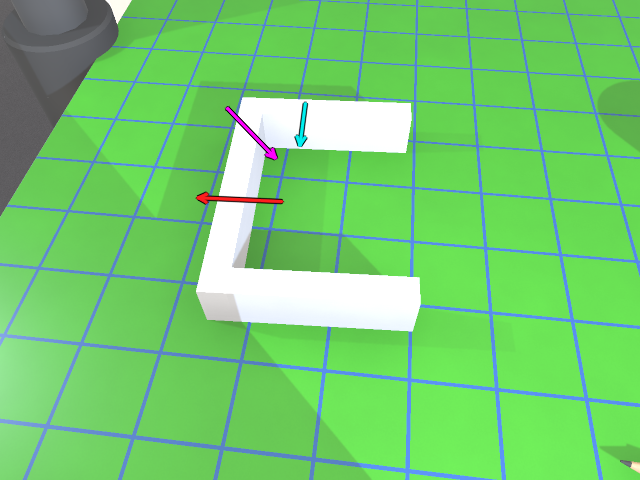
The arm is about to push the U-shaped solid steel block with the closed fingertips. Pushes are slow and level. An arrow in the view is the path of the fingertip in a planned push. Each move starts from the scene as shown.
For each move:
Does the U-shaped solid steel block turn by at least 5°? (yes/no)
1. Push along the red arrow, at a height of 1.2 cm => no
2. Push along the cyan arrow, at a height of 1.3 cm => no
